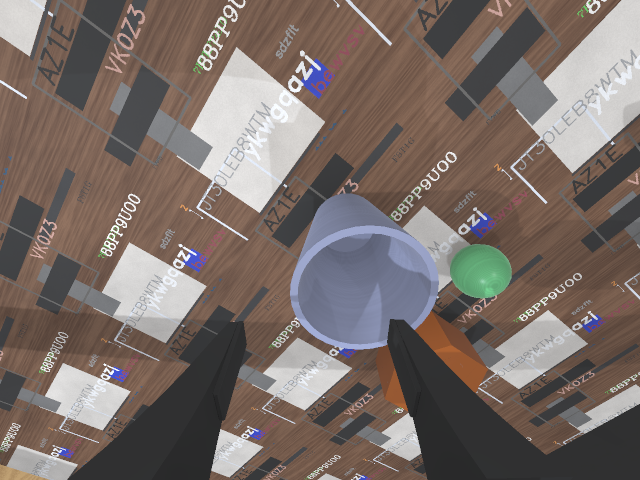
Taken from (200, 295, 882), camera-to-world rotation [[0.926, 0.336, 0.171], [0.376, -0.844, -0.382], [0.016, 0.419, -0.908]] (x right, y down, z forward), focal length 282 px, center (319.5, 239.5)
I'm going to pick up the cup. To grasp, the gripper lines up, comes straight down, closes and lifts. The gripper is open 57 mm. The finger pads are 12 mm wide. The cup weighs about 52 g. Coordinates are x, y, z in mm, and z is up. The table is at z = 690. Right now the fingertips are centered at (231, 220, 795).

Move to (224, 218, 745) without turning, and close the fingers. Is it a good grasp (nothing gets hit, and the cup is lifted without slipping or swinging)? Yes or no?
Yes

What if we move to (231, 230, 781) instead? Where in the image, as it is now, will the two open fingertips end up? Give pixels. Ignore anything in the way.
(258, 293) and (391, 292)

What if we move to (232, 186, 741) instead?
(252, 310) and (344, 309)

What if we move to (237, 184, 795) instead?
(236, 393) and (362, 391)

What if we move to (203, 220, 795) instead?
(174, 312) and (324, 310)
